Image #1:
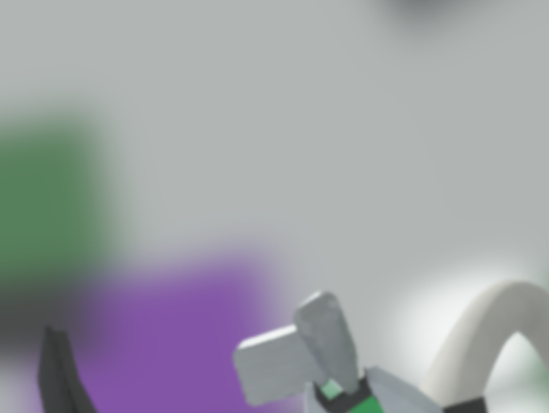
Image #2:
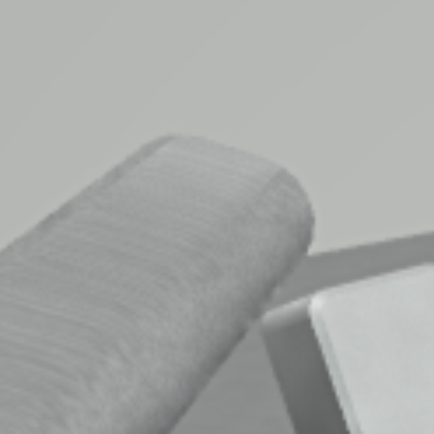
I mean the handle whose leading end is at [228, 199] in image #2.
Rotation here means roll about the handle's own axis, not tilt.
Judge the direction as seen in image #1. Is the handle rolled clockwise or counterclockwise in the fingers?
Counterclockwise
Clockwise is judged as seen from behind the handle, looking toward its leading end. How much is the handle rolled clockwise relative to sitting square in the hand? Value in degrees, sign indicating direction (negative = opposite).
20.1
